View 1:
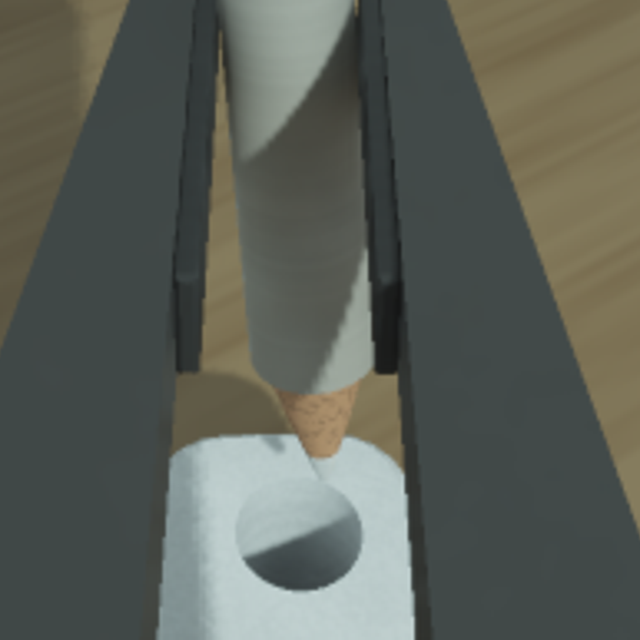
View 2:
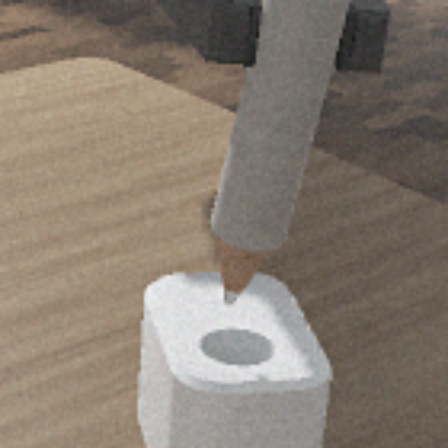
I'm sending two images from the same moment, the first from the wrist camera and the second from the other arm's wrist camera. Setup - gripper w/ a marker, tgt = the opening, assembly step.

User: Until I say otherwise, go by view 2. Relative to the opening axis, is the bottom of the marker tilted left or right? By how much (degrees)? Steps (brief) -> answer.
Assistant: Bottom at (228, 304)
50 mm back along its center line: (296, 42)
If it were straight, that would be at (252, 20)
The difference has a component of 44.5 px right
At about 6.47 px/mm, that's 44.5 / 6.47 = 6.9 mm
Its upper end leans asin(6.9 / 50) = 8° that way, so its bottom points left
Answer: Left, 8°
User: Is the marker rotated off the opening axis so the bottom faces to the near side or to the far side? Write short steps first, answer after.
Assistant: If it were straight, the marker would be seen about 63° from end-on
It's seen about 55° from end-on
Its upper end leans 63 - 55 = 8° to the near side, so its bottom points to the far side
Answer: Far side
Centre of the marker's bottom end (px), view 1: (324, 476)
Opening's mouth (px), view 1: (299, 532)
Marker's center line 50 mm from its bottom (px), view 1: (289, 36)
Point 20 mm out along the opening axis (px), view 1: (307, 395)
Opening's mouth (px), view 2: (237, 346)
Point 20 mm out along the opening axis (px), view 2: (247, 241)
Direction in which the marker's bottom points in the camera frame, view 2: [-0.16, 0.83, 0.54]
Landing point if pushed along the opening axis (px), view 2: (224, 347)
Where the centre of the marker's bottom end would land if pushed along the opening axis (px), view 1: (320, 532)
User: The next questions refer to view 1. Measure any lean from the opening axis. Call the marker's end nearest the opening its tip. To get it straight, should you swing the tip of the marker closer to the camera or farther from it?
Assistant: farther
